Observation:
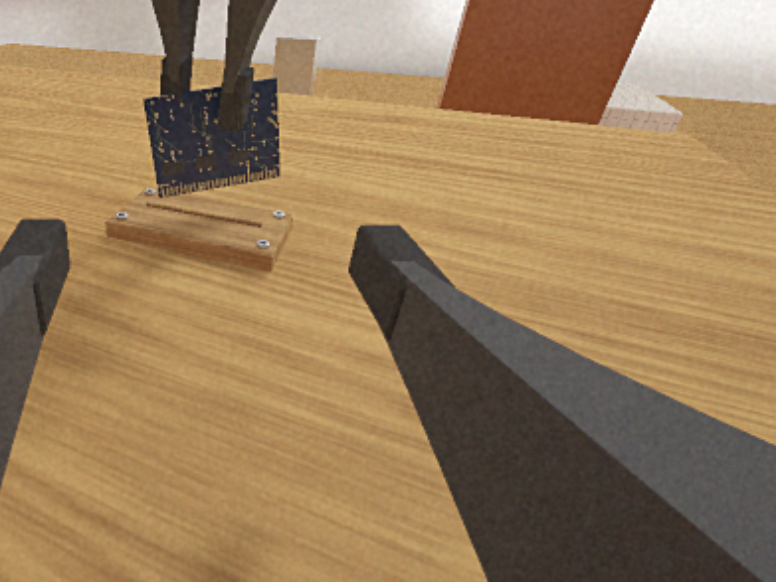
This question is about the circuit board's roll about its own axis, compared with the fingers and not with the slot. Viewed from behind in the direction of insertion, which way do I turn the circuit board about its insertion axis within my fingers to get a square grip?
Clockwise

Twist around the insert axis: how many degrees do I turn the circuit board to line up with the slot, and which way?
31.6°, clockwise

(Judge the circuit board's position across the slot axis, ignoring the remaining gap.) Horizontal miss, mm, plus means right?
8 mm

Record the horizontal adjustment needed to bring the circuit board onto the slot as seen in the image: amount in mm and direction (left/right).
8 mm left

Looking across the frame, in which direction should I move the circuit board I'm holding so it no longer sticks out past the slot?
To the left.

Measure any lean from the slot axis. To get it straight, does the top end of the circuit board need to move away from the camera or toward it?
Toward

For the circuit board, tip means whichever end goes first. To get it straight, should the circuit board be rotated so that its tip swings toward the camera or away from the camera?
Away from the camera

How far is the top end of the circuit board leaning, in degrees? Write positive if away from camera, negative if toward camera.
+2.6°

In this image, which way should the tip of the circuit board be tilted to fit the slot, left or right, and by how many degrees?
Left, 7.4 degrees

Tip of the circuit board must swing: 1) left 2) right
1

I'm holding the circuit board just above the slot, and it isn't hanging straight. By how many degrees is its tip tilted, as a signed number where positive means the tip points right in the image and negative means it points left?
7.4°
